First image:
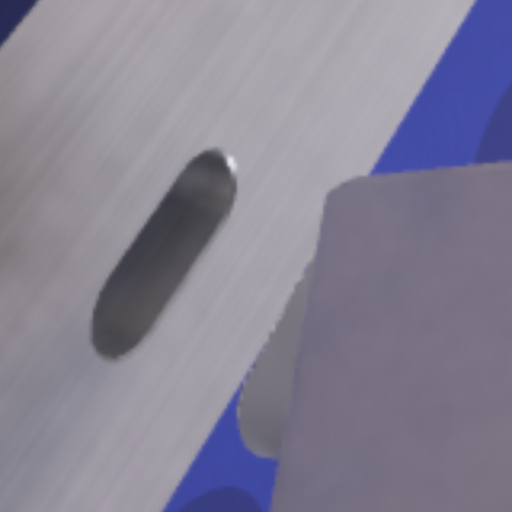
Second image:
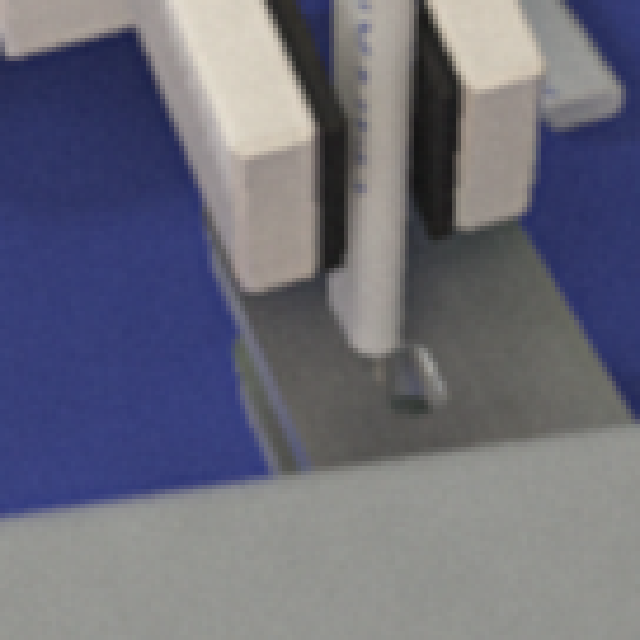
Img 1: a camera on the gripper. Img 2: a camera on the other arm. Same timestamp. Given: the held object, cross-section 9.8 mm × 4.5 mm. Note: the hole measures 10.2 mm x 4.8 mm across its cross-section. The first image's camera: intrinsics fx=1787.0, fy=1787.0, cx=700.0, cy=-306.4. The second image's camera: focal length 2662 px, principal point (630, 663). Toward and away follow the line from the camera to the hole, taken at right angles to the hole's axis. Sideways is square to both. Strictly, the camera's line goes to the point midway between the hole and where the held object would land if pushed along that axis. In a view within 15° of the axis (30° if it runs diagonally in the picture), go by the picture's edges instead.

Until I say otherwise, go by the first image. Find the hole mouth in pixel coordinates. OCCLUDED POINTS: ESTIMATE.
(167, 252)

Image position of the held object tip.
(291, 341)

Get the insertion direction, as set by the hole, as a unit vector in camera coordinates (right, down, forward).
[-0.90, -0.15, 0.41]

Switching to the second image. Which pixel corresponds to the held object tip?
(364, 324)

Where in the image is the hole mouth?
(406, 378)

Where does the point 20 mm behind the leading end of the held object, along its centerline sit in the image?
(370, 134)

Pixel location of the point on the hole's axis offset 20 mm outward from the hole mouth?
(378, 196)

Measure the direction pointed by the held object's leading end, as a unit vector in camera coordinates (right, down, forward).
[-0.10, 0.68, 0.72]

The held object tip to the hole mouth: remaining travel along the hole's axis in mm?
6.5 mm

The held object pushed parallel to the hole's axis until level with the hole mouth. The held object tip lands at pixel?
(373, 381)

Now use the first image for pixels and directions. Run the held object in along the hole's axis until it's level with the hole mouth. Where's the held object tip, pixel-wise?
(178, 300)

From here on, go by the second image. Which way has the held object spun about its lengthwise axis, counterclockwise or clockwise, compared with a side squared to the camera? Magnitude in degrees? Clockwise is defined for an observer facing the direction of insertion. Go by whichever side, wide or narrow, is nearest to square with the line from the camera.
19.7 degrees counterclockwise

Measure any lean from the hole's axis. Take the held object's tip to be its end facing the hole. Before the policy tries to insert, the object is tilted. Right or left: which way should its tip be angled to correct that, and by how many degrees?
Right, 8.8 degrees

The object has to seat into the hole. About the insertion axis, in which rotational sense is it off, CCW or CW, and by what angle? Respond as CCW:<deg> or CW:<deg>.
CCW:1.9

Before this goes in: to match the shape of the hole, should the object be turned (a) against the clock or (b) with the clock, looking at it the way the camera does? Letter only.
b

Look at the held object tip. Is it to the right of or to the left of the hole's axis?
left

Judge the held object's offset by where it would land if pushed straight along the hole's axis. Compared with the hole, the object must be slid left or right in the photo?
Right

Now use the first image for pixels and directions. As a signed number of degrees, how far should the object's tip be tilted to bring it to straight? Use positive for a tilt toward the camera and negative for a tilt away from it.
+6.9°

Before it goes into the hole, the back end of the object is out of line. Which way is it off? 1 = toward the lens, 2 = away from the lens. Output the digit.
1

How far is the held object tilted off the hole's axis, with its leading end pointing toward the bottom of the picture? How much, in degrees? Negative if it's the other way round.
5.6

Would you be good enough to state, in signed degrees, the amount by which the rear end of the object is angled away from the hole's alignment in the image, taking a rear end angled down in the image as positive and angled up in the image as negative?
-5.6°

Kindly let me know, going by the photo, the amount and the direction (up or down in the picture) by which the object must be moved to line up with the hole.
Up, 1.8 mm

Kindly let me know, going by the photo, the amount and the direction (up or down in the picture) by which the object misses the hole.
Down, 1.8 mm
